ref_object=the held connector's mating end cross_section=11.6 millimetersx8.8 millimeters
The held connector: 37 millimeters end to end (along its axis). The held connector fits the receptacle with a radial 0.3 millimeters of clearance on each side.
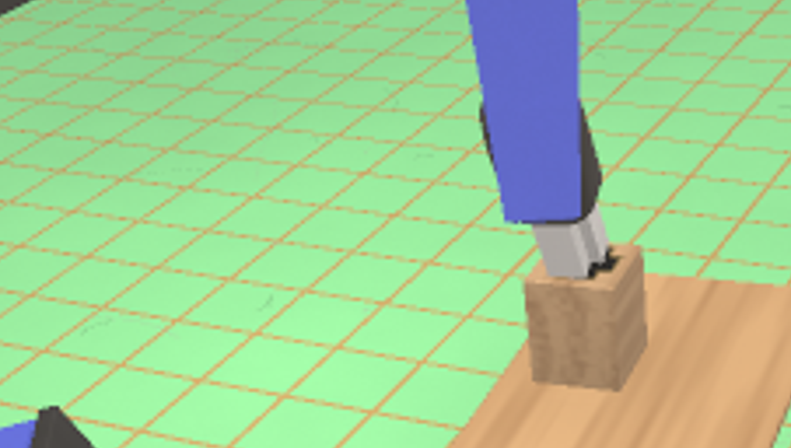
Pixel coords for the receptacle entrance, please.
[583, 261]
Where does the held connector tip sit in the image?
[575, 251]
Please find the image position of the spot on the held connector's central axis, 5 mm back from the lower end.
[569, 232]
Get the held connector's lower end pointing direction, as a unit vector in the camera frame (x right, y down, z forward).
[0.20, 0.54, 0.82]
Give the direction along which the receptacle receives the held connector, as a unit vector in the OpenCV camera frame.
[0.07, 0.84, 0.53]
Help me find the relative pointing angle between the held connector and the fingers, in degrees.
25
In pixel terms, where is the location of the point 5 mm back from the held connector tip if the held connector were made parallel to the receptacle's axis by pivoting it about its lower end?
[573, 224]
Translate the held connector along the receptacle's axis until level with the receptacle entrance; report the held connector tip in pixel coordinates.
[576, 272]
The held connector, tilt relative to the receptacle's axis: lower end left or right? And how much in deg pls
9 degrees right
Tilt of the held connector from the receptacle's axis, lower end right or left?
right
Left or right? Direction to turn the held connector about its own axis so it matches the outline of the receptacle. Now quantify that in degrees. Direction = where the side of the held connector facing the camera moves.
2 degrees left
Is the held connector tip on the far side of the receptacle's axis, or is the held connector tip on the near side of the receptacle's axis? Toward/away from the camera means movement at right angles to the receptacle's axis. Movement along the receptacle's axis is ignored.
near side
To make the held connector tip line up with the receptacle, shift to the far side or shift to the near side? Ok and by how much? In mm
4 mm to the far side
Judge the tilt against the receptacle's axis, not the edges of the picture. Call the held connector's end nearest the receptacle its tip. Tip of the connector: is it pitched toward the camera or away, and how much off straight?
Away, 24°
